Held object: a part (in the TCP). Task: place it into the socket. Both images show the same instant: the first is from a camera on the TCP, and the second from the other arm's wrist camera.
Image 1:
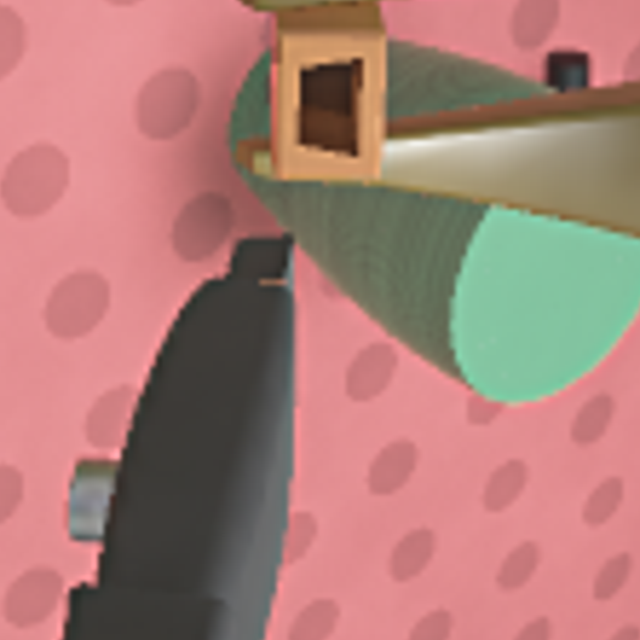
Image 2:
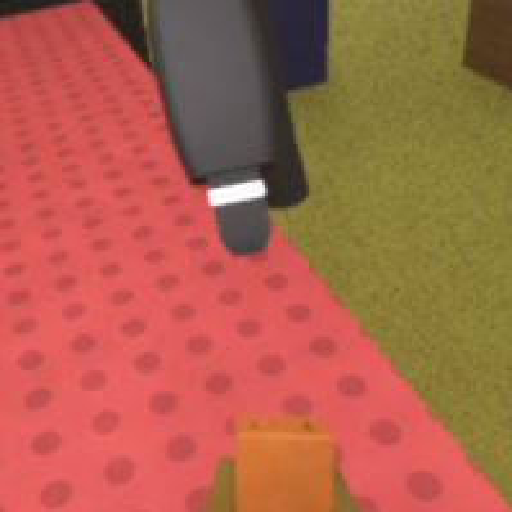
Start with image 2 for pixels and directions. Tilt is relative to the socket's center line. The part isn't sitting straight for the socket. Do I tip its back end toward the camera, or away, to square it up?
Toward
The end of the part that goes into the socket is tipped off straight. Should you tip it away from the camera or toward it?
away
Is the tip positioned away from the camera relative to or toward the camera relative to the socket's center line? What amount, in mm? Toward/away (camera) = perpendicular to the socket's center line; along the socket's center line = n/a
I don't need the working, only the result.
Away, 4.6 mm
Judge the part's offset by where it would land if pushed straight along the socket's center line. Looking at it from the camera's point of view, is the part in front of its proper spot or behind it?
behind
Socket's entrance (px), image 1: [329, 107]
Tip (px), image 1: [269, 260]
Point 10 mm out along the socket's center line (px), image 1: [335, 148]
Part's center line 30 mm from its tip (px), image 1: [193, 554]
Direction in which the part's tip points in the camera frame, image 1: [0.20, -0.46, 0.87]
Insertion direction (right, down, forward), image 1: [0.05, -0.27, 0.96]
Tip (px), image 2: [248, 253]
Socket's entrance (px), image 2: [281, 424]
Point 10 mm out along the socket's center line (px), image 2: [282, 346]
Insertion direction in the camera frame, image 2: [-0.01, 1.00, 0.03]
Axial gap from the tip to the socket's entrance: 21.7 mm
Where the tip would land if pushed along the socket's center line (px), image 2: [246, 413]
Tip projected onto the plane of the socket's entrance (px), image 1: [265, 157]
